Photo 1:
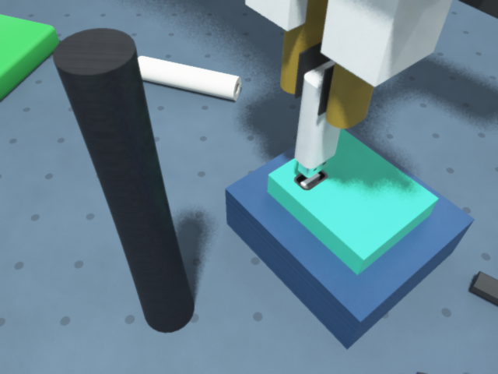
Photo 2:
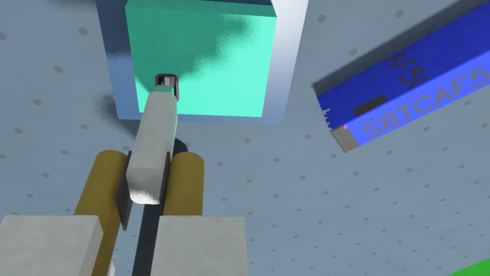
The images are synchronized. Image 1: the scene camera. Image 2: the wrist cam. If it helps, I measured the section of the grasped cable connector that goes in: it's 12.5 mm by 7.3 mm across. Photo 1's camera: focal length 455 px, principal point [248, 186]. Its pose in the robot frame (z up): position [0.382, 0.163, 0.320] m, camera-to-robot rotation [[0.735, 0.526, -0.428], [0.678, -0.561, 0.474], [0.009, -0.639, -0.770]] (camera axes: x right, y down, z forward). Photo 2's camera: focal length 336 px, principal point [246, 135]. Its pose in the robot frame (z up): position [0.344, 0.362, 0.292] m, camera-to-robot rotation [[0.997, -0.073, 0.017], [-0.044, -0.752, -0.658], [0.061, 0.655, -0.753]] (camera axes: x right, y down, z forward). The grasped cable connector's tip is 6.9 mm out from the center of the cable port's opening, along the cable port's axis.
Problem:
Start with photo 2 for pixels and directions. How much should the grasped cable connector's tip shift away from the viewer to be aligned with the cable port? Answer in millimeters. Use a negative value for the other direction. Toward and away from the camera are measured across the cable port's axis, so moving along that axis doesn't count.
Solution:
0.1
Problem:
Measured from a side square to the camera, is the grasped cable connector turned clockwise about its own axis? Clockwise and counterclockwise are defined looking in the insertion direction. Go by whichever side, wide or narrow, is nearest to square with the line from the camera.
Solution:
no
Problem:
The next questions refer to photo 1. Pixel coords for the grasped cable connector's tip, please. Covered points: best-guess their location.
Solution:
[312, 167]
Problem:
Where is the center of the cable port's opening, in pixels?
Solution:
[310, 177]
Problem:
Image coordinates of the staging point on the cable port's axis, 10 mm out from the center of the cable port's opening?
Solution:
[313, 162]
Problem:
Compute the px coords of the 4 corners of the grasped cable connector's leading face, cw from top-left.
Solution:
[296, 169], [316, 156], [328, 165], [308, 179]
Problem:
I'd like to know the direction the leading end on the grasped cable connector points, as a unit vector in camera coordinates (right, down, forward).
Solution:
[-0.01, 0.64, 0.77]
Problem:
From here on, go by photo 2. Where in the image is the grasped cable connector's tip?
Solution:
[165, 97]
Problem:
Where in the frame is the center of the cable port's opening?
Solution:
[167, 88]
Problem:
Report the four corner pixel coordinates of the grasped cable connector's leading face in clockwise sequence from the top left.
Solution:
[155, 84], [173, 85], [174, 109], [157, 109]
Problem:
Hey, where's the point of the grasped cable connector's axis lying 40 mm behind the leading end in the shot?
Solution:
[151, 165]
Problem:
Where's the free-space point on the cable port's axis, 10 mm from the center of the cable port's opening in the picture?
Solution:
[164, 102]
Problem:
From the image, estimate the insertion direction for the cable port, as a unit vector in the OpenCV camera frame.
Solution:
[-0.06, -0.66, 0.75]
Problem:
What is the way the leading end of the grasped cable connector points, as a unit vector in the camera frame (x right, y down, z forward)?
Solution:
[-0.06, -0.66, 0.75]
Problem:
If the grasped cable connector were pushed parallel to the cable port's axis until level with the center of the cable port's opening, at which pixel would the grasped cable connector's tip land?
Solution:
[167, 88]
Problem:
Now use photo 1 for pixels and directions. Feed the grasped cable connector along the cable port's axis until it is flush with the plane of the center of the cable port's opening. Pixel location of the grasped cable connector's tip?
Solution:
[310, 177]
